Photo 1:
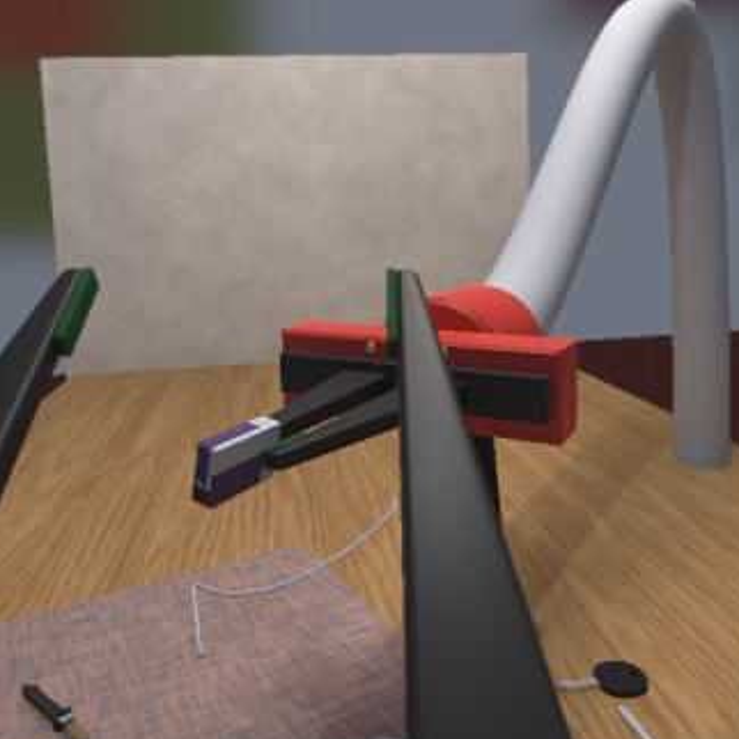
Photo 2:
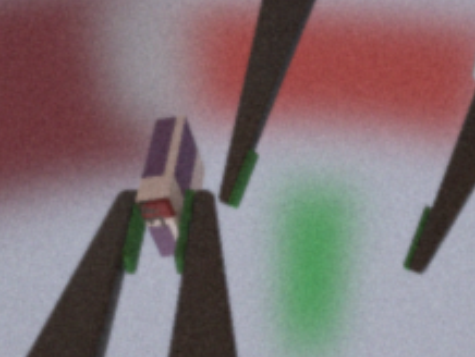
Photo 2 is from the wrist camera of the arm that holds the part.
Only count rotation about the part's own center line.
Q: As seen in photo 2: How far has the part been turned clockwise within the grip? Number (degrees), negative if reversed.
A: -11

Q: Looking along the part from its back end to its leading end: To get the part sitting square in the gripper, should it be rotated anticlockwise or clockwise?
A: Clockwise

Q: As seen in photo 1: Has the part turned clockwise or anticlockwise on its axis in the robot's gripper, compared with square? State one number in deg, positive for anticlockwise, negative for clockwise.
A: -11

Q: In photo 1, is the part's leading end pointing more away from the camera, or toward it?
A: Toward
